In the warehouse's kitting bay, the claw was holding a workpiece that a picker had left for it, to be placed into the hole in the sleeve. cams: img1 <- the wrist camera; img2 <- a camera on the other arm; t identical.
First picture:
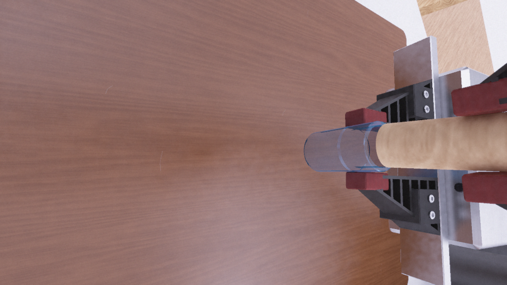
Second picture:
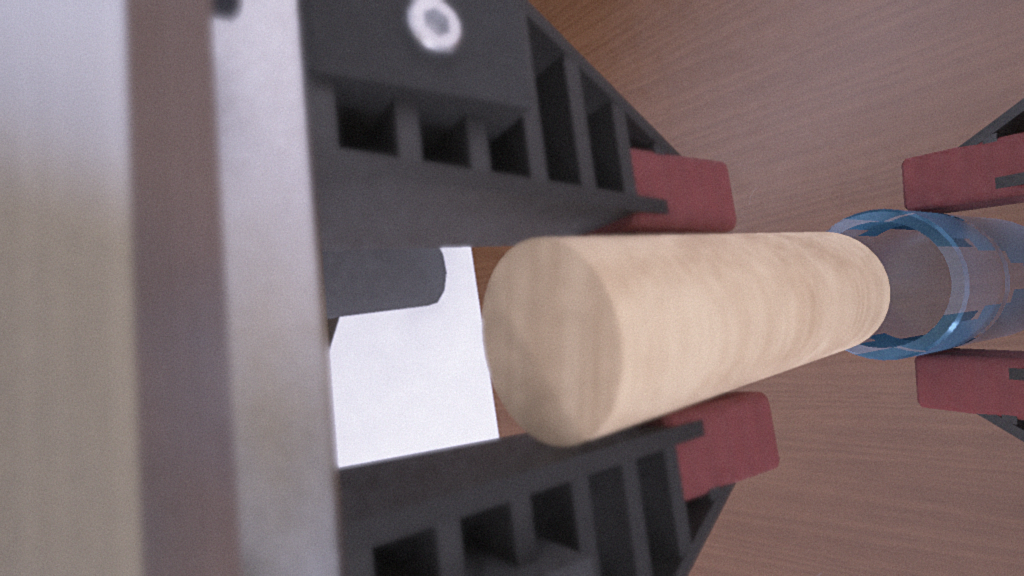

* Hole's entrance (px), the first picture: [381, 146]
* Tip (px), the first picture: [388, 145]
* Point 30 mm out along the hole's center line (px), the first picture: [460, 138]
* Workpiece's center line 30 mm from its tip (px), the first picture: [480, 142]
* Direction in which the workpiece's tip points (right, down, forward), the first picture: [-0.57, 0.04, 0.82]
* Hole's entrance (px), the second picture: [874, 284]
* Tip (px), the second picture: [820, 291]
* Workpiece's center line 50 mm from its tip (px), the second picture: [587, 333]
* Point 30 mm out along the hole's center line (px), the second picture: [751, 292]
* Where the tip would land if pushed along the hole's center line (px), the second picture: [842, 290]
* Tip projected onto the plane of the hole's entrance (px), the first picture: [374, 146]

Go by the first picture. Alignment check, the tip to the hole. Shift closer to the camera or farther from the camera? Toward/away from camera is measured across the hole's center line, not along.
Farther

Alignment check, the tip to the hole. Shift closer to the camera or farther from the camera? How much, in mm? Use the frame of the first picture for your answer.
Farther, 4.7 mm

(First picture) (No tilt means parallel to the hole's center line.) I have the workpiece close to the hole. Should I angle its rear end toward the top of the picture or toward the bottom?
Top

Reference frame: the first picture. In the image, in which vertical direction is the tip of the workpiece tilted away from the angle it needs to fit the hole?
Up

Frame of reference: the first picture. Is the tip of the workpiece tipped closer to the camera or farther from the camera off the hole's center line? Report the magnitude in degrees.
Closer, 6°

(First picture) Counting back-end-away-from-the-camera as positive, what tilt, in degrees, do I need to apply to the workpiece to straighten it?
-6 degrees

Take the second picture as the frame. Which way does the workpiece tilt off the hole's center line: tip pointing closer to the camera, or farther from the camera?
Farther

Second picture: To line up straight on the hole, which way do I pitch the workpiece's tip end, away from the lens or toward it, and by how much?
Toward the lens, 6°

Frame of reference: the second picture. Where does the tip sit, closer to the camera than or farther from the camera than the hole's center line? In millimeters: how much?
Farther, 4.7 mm
